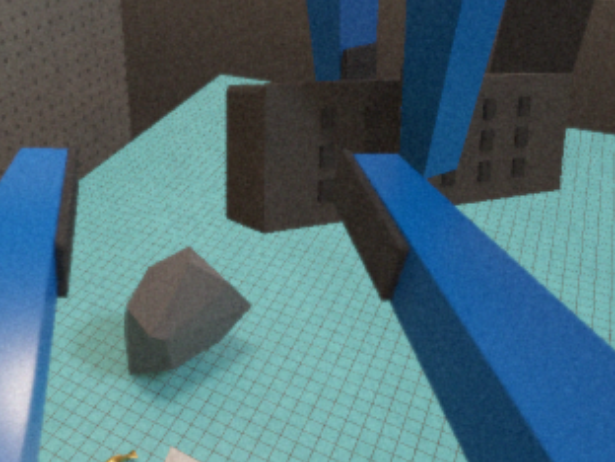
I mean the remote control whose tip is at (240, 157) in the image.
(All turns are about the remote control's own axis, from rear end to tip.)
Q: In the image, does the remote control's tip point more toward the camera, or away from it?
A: Toward
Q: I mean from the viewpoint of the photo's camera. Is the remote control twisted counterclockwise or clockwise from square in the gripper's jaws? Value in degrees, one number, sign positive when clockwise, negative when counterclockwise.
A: -10.3
